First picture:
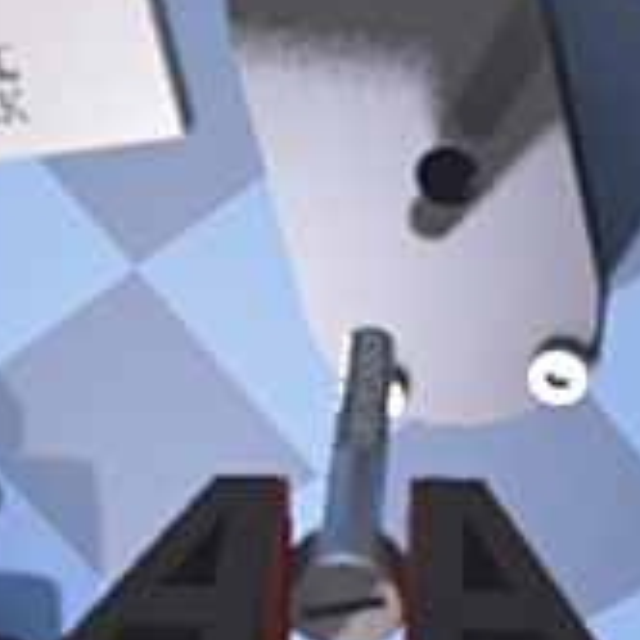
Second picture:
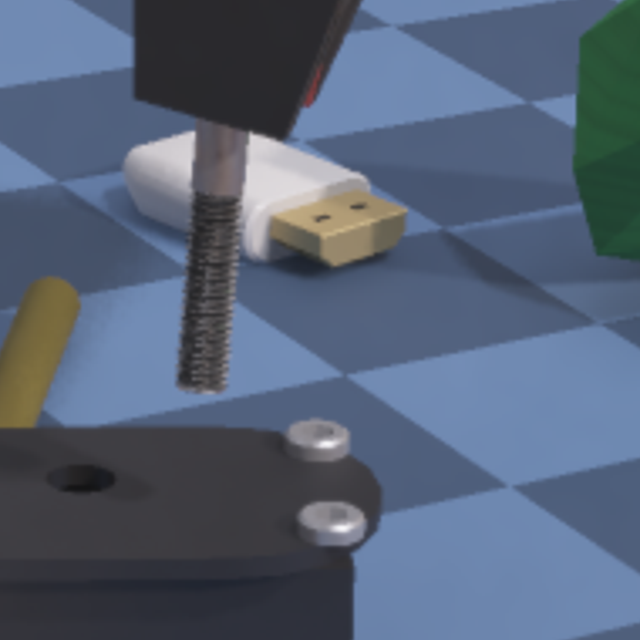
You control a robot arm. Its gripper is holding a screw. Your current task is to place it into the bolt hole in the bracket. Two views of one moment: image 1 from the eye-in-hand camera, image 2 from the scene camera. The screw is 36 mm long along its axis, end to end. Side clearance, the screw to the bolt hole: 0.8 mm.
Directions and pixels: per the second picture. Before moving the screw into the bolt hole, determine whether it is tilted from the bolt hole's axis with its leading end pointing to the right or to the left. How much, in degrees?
left, 4°

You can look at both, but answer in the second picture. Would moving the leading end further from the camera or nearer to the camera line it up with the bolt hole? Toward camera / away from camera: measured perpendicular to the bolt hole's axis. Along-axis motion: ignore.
further

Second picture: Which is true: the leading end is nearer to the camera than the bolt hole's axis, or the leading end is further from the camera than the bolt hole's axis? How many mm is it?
nearer, 8 mm

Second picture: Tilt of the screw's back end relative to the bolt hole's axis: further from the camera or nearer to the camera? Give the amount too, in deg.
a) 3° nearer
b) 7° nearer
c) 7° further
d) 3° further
c
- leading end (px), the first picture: (370, 346)
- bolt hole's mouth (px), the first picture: (447, 176)
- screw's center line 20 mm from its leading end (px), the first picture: (357, 478)
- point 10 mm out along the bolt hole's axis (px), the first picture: (431, 221)
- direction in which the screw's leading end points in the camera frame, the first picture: [0.02, -0.41, 0.91]
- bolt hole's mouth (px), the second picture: (81, 478)
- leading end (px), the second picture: (200, 387)
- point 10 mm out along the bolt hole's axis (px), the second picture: (81, 380)
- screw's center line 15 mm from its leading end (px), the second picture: (214, 228)
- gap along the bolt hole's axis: 13 mm
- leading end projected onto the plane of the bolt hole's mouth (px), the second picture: (199, 513)
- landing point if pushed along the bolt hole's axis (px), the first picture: (393, 282)

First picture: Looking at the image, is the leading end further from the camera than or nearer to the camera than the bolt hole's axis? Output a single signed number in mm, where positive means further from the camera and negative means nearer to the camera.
+13
